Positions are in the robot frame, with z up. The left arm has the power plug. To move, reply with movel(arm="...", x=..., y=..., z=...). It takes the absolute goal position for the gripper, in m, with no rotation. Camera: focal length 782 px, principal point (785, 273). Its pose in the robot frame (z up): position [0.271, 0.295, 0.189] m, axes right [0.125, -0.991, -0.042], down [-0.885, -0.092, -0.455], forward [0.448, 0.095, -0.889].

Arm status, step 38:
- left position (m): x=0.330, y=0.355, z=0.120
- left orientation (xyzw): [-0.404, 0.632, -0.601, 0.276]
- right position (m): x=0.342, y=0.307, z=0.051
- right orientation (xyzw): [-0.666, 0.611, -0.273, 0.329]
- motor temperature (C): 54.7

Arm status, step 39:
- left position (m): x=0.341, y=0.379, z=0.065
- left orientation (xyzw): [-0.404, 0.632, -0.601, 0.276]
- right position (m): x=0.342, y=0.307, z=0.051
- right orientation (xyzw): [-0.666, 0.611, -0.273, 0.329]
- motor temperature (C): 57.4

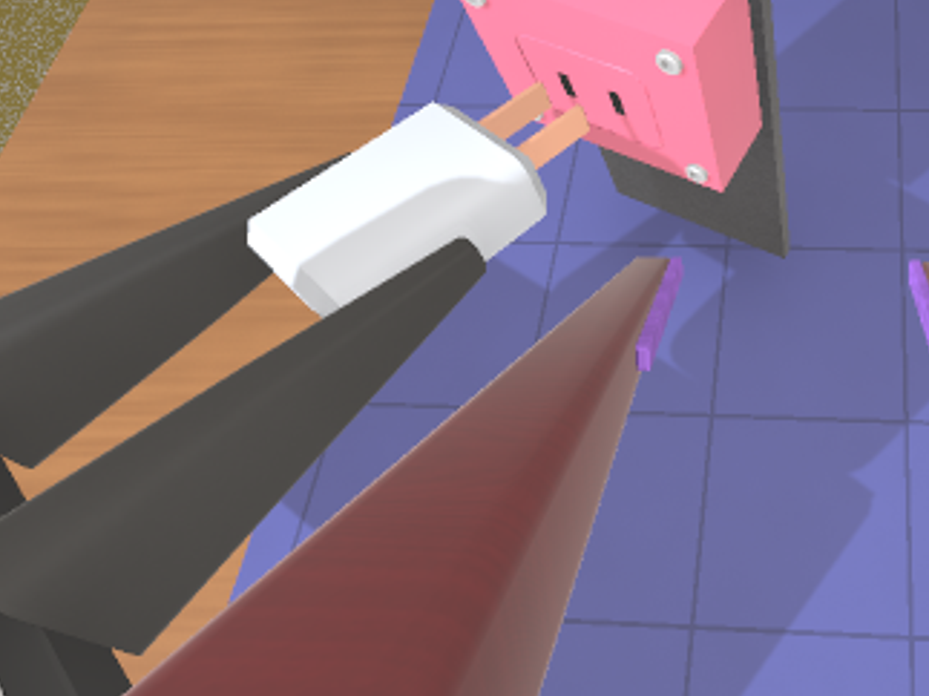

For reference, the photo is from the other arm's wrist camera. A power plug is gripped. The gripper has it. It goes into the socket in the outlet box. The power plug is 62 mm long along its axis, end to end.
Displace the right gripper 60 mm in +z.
movel(arm="right", x=0.342, y=0.307, z=0.111)

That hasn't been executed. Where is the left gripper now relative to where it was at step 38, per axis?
x=0.011, y=0.024, z=-0.055
